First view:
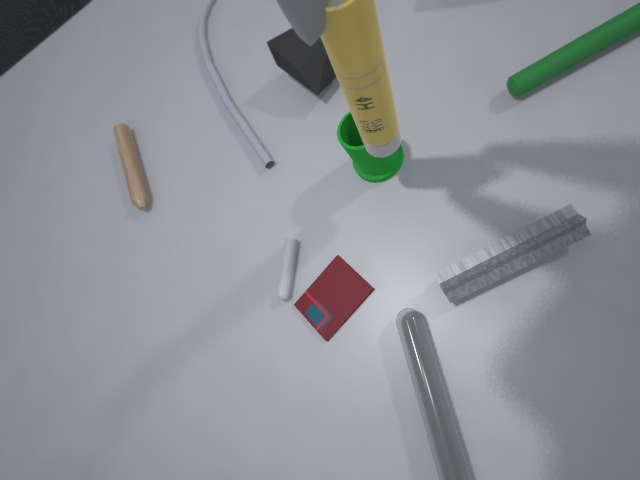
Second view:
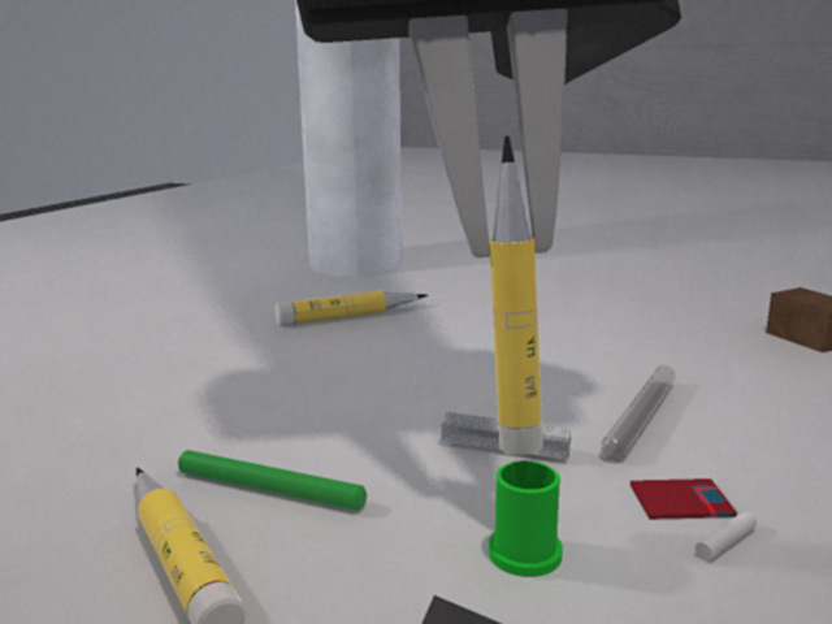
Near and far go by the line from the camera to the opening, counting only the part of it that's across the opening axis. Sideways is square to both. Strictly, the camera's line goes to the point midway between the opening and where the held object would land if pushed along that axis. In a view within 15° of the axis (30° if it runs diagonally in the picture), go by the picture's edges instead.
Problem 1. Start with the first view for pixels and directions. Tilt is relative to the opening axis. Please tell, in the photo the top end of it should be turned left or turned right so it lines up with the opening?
left
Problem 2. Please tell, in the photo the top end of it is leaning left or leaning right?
right
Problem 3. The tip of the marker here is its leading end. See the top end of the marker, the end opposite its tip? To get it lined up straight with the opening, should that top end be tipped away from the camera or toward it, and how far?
Away from the camera, 5 degrees.
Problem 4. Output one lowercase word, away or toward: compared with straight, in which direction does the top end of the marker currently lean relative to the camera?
toward
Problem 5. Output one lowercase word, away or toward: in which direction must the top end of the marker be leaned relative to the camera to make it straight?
away
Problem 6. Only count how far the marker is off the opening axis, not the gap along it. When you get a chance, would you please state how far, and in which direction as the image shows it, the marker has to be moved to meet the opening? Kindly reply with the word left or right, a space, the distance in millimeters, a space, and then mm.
left 5.3 mm
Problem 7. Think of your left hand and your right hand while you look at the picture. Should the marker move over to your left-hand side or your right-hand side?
It should move over to the left-hand side.
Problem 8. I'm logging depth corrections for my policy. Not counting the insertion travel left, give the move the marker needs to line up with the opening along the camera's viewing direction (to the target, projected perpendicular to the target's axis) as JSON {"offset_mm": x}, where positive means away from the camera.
{"offset_mm": 13.3}
